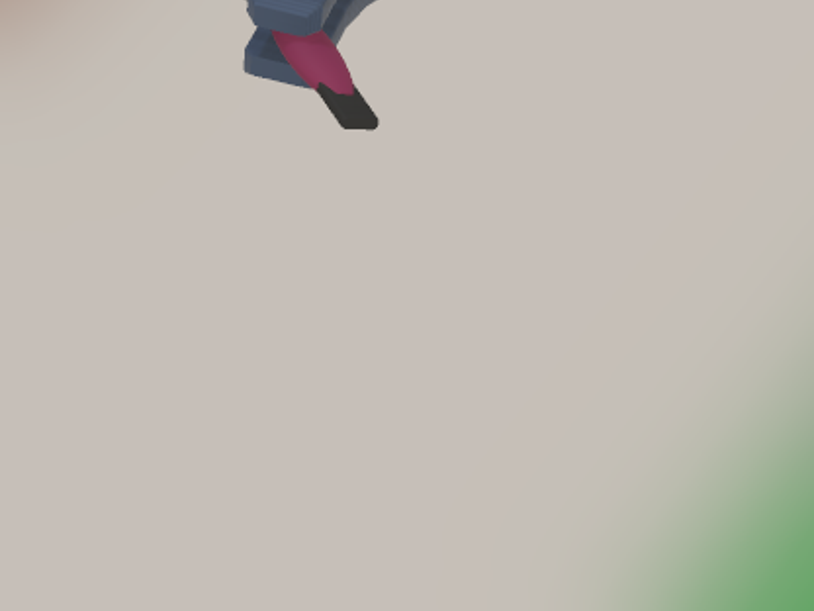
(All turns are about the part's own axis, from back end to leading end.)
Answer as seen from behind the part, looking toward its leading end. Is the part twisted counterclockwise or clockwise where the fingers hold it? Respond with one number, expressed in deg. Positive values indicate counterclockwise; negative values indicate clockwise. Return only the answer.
13

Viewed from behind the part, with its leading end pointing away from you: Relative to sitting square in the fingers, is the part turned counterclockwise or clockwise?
Counterclockwise
